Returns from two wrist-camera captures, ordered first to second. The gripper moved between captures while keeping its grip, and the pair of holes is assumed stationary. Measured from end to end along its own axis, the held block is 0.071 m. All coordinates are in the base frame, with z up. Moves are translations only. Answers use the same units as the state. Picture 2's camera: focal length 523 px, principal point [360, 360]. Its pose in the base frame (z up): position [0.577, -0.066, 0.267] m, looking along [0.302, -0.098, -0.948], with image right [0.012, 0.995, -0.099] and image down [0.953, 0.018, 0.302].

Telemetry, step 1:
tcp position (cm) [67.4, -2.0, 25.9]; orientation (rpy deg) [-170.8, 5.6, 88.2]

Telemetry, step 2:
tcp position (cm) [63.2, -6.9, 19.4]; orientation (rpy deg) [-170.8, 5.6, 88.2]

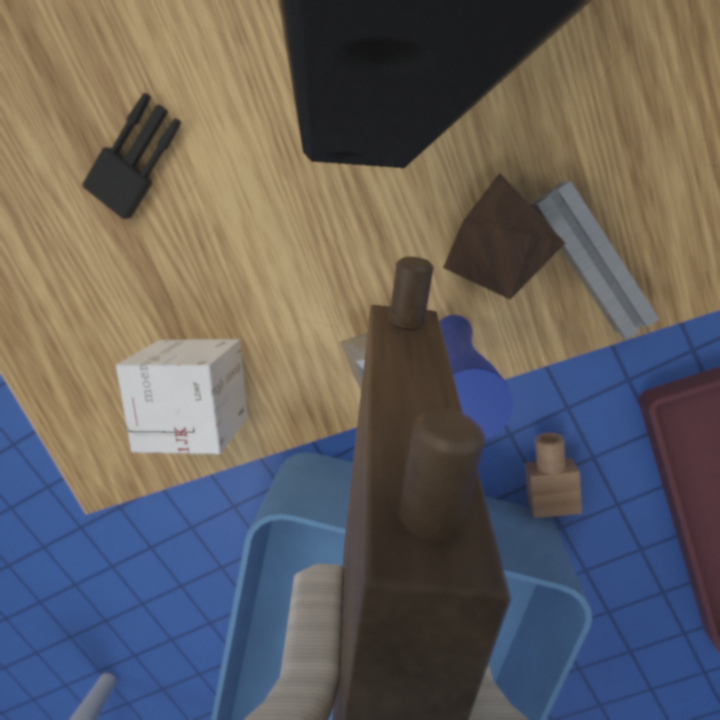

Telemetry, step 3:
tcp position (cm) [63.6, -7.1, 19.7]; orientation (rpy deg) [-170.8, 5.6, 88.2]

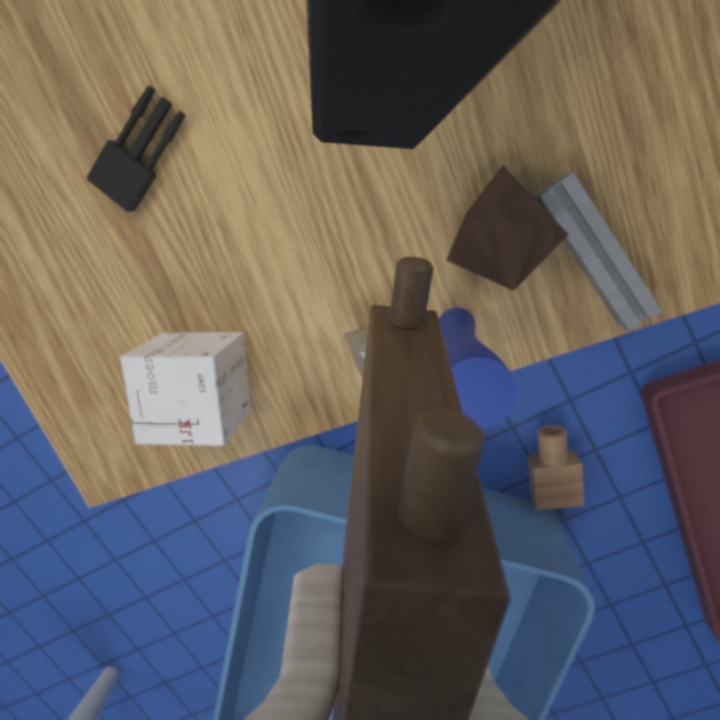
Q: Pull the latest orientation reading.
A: [-170.8, 5.6, 88.2]

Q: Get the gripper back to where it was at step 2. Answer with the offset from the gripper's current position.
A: [-0.4, 0.2, -0.3]

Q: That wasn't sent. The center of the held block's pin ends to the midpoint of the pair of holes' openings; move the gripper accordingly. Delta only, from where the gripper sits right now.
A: [-2.5, -0.7, -0.6]
